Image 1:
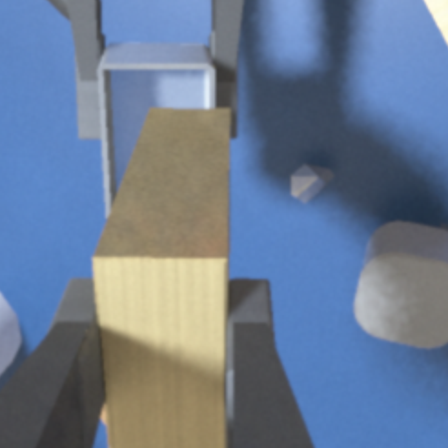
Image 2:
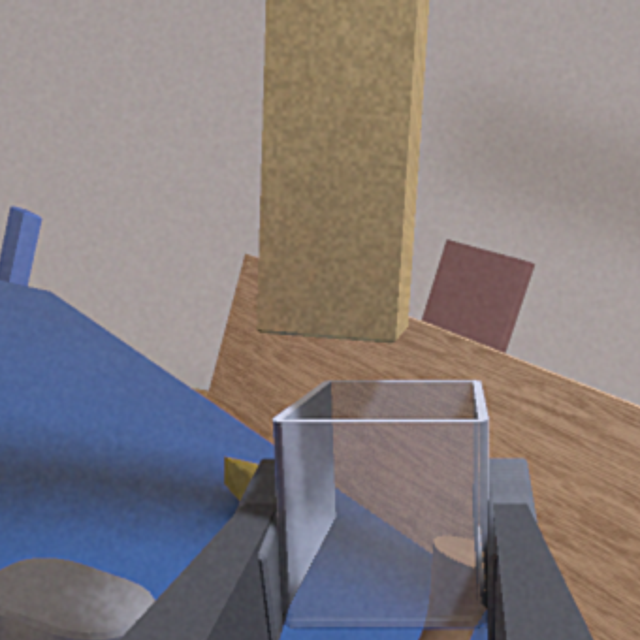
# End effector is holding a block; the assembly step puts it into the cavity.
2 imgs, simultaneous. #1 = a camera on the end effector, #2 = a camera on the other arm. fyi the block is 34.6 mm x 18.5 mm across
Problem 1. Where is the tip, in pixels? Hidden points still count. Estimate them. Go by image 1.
(191, 178)
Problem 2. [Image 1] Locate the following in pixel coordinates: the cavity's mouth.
(158, 153)
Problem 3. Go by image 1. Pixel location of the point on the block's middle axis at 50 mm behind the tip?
(178, 269)
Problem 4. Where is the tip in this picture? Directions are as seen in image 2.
(342, 330)
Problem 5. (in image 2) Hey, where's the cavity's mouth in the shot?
(393, 397)
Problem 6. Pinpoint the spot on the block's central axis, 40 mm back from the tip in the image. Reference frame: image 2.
(356, 50)
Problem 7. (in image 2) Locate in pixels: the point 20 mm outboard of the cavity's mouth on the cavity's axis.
(390, 262)
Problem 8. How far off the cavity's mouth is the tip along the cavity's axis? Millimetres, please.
9.9 mm
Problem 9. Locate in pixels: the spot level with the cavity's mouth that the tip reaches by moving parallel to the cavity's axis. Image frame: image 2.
(344, 394)
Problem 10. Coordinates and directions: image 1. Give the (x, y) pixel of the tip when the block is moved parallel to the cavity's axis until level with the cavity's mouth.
(190, 165)
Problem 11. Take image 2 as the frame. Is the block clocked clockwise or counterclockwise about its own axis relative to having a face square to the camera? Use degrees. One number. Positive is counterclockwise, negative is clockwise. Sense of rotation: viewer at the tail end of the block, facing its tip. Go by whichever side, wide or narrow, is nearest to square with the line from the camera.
-7
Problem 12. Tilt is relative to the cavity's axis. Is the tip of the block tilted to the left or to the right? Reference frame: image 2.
The tip is tilted to the left.
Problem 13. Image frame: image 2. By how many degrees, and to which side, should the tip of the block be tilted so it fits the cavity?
5° to the right
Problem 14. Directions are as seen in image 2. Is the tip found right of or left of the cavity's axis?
left
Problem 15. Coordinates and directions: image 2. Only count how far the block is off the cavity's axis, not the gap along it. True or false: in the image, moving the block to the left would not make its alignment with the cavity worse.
False
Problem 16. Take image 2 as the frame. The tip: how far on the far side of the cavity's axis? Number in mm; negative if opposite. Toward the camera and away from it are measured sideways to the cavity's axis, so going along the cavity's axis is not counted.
4.2
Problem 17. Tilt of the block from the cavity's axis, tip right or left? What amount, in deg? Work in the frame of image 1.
right, 5°
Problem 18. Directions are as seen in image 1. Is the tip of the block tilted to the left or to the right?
The tip is tilted to the right.
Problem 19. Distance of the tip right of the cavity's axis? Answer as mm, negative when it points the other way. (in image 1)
7.8
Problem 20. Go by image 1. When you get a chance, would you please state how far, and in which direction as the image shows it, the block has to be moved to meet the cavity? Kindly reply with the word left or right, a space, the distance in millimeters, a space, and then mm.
left 7.8 mm
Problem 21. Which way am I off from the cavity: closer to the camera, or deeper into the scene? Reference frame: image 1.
Deeper into the scene.
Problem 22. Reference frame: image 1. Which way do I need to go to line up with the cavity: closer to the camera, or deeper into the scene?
Closer to the camera.
